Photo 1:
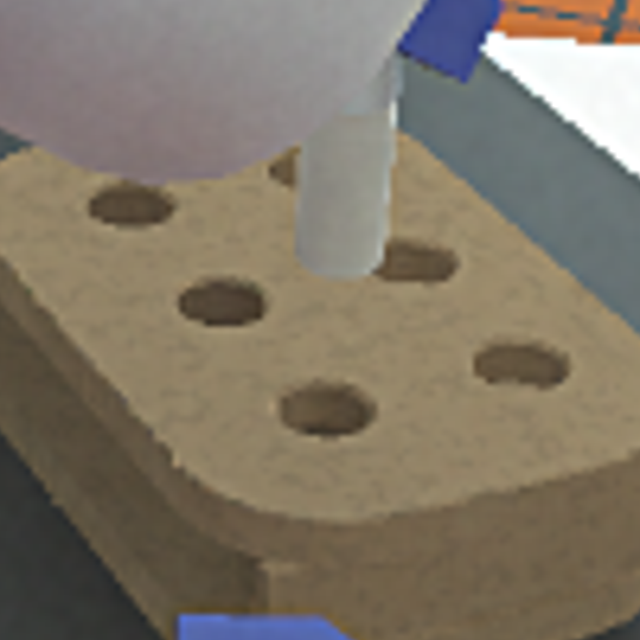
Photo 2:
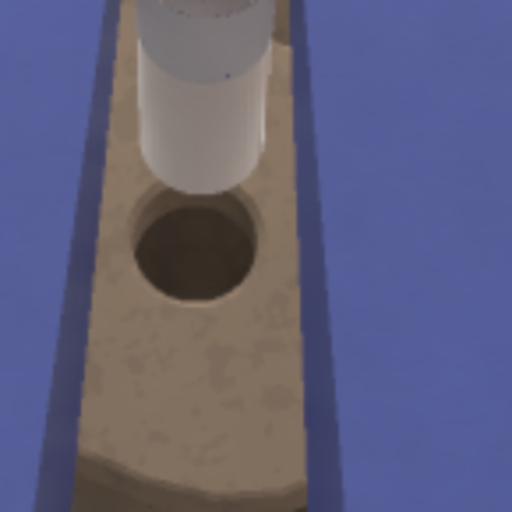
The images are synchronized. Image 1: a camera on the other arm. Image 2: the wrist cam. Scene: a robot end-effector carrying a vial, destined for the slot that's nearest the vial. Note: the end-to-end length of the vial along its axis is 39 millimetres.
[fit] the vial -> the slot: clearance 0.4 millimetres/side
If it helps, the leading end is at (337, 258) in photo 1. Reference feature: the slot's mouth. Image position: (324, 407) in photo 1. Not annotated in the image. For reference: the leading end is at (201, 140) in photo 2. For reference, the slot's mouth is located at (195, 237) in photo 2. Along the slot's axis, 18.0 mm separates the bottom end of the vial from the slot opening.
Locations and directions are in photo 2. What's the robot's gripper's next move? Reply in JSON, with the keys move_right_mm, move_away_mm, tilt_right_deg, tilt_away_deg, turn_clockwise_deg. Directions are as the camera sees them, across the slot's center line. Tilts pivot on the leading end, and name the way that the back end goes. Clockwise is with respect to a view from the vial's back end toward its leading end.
{"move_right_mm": -0.3, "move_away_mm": 0.0, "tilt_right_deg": 0, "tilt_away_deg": 0, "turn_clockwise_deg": 0}
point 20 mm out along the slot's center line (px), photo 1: (337, 240)
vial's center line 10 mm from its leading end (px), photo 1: (344, 171)
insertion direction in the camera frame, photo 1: [-0.03, 0.88, 0.47]
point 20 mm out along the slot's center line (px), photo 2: (198, 129)
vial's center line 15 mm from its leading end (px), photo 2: (204, 47)
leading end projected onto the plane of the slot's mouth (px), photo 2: (198, 238)
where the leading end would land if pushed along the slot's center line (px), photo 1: (326, 408)
